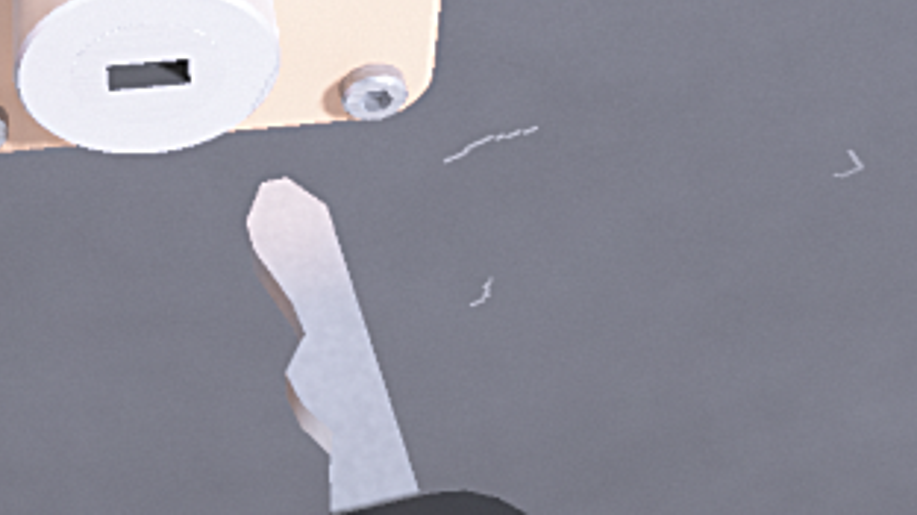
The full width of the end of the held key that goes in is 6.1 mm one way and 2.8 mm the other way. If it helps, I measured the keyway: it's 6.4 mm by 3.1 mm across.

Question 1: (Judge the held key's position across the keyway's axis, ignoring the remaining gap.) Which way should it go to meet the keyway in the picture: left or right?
Left

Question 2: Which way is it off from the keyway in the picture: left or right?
Right

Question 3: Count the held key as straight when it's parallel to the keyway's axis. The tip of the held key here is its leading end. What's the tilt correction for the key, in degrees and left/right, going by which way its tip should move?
7° right

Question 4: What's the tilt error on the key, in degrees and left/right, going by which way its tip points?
7° left

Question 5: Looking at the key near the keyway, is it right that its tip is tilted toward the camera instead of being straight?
No

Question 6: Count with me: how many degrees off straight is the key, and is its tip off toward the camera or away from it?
3 degrees, away from the camera.

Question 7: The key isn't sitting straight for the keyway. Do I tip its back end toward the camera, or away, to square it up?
Away

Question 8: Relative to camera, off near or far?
Far
